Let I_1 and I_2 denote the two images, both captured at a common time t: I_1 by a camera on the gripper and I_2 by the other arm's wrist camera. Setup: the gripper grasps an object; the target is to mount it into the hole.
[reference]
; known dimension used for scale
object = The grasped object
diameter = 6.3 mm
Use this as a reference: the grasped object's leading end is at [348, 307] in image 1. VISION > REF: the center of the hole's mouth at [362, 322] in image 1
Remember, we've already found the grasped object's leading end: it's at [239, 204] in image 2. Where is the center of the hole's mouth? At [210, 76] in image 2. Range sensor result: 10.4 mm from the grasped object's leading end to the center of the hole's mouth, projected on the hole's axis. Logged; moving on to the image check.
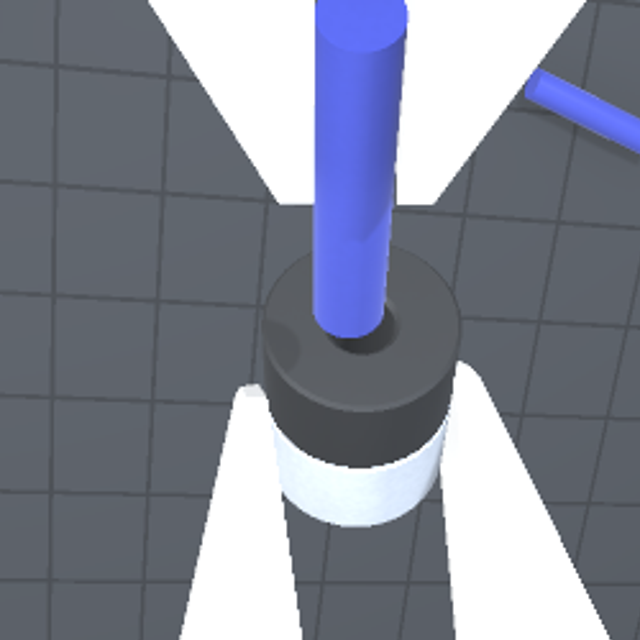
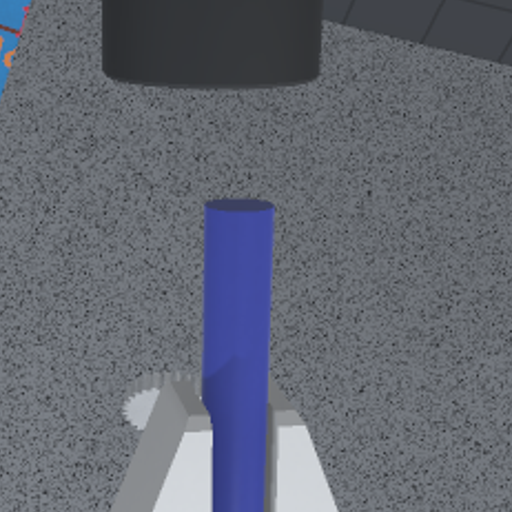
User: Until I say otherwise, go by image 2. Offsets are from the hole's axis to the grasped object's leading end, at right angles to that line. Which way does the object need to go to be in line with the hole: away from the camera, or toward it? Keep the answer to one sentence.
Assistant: It needs to go away from the camera.
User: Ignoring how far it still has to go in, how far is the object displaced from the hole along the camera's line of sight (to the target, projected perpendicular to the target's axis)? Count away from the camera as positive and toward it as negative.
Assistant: -5.4 mm
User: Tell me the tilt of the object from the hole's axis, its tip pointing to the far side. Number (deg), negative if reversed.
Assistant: 1
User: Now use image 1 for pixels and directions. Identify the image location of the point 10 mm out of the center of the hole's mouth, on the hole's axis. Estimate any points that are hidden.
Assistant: [365, 254]
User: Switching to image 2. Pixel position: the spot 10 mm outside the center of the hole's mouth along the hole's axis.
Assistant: [208, 188]
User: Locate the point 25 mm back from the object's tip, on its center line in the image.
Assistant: [233, 463]
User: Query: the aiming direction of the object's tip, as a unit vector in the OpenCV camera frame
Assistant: [0.01, -0.92, -0.40]
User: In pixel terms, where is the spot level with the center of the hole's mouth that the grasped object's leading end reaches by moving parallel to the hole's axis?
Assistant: [242, 84]
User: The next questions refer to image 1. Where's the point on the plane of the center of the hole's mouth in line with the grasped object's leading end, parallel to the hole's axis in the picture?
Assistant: [345, 374]
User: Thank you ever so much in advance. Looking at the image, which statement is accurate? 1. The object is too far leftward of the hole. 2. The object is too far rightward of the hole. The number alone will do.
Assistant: 1
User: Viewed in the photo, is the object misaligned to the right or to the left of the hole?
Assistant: Left
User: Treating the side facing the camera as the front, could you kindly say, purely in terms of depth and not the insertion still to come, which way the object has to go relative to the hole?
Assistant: Toward the back
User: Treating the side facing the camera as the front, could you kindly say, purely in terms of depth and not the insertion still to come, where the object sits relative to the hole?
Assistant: In front of it
